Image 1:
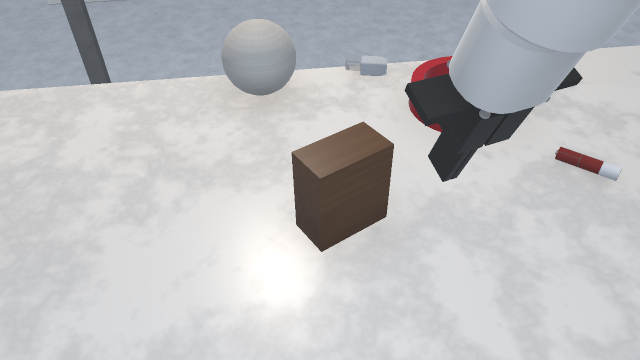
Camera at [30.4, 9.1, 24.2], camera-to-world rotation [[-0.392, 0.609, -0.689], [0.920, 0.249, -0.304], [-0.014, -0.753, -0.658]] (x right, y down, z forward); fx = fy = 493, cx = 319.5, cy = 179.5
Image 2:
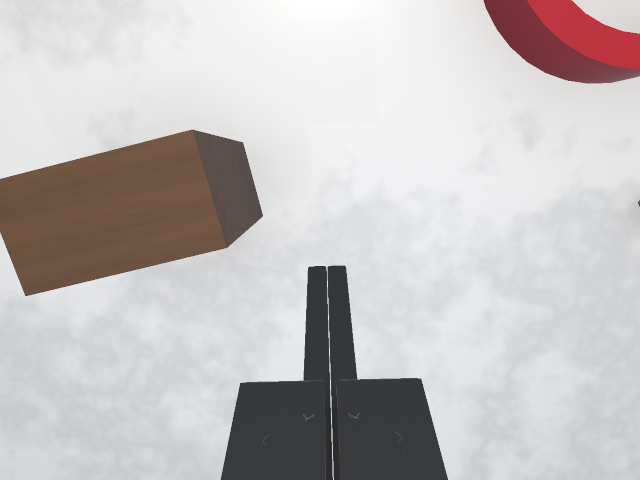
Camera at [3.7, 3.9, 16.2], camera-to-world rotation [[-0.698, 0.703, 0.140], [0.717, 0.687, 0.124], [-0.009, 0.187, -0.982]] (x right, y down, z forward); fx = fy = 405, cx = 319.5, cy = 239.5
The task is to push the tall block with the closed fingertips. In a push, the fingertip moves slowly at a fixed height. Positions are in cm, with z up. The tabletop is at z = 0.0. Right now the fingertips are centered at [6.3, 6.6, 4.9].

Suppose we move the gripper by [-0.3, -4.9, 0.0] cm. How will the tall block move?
It slides, and turns counterclockwise by about 20° (seen from above).

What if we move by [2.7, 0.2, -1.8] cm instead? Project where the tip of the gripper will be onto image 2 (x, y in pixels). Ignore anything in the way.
[276, 333]

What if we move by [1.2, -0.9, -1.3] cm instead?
[280, 286]

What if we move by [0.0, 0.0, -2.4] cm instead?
[327, 270]

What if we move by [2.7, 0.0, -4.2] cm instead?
[279, 305]
